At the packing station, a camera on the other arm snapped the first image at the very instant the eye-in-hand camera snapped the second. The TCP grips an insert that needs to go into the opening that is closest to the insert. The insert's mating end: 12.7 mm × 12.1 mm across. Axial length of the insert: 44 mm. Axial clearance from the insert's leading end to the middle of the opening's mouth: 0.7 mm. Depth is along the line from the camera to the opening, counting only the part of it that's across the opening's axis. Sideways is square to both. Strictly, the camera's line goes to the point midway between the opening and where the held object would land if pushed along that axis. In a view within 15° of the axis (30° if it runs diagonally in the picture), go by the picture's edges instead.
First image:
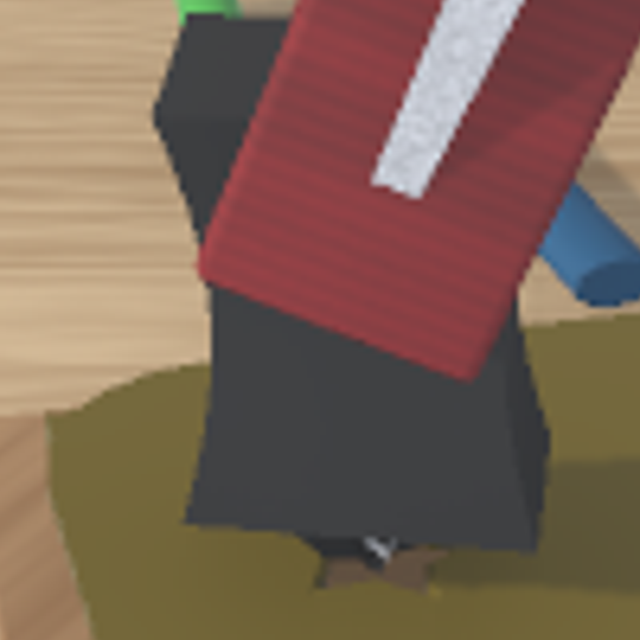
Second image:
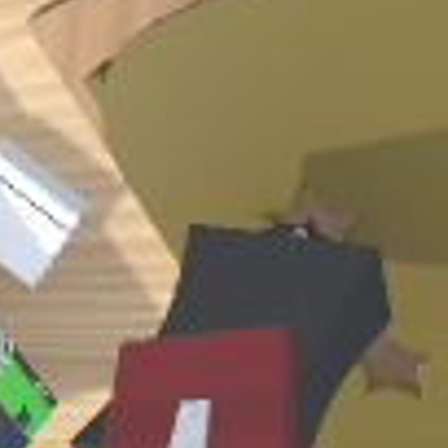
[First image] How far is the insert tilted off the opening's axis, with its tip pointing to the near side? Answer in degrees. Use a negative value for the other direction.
-9.3
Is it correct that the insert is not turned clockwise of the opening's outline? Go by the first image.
No
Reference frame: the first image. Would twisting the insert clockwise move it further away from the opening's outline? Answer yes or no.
Yes
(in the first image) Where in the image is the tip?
[369, 542]
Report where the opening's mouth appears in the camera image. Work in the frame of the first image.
[378, 548]
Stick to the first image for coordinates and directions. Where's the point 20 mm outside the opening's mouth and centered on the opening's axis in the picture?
[383, 325]
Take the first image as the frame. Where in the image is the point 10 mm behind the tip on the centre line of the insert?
[367, 445]
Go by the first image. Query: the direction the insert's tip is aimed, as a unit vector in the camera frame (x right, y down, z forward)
[0.11, 0.79, 0.61]
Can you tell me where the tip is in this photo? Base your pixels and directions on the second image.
[307, 237]
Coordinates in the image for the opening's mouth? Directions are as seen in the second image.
[313, 232]
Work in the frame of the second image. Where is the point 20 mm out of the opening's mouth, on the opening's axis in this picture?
[257, 323]
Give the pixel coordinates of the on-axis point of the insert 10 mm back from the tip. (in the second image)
[281, 290]
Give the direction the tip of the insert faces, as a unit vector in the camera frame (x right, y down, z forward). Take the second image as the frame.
[0.37, -0.80, 0.48]
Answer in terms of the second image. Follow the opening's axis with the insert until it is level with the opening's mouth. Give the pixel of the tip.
[309, 234]
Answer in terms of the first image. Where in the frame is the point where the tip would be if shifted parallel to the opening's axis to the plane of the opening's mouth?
[369, 550]
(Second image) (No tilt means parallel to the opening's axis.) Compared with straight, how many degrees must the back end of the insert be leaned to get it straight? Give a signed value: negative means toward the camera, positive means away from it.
-8.4°
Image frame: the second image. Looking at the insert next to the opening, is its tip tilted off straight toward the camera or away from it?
Its tip is tilted off toward the camera.
